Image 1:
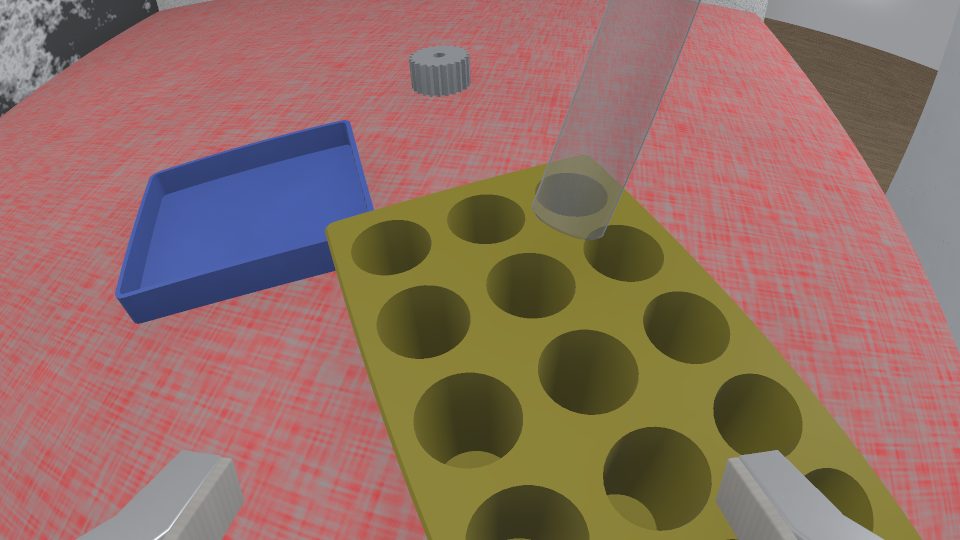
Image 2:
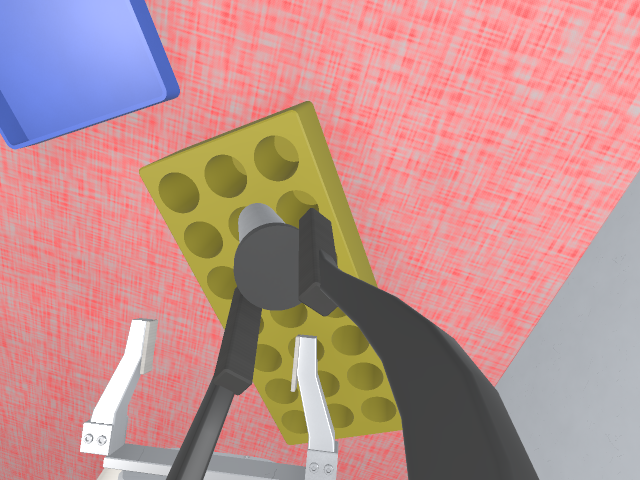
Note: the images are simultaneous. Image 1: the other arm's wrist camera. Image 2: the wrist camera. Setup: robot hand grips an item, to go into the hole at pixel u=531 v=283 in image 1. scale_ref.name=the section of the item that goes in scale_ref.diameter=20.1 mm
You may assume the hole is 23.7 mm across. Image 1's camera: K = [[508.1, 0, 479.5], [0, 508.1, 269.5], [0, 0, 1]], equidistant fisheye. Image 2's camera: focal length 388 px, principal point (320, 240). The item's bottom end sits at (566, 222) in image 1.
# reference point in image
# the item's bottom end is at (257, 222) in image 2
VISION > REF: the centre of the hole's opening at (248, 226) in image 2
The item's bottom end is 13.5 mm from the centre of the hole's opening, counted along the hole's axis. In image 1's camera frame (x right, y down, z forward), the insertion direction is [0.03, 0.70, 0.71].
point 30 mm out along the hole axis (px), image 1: (536, 191)
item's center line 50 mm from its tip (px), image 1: (640, 39)
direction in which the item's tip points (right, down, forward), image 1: [-0.30, 0.83, 0.47]
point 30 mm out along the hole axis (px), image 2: (230, 249)
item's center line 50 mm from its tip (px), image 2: (265, 238)
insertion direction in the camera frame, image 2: [0.14, -0.42, 0.90]
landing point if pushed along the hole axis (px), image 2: (264, 212)
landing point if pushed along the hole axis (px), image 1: (562, 259)
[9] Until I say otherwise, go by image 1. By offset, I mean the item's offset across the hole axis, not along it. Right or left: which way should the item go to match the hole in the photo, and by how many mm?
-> Left, 8 mm
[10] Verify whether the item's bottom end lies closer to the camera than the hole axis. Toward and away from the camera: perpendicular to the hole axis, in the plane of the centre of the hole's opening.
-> no
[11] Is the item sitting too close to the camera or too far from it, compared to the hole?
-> Too far
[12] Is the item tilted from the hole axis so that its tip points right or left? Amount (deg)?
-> left, 16°
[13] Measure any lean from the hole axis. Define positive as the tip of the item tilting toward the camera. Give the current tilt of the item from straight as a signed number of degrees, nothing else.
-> 19
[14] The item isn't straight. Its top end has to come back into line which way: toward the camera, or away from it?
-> toward
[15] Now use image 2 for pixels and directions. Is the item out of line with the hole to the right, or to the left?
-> right
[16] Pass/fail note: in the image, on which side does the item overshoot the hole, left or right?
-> Right
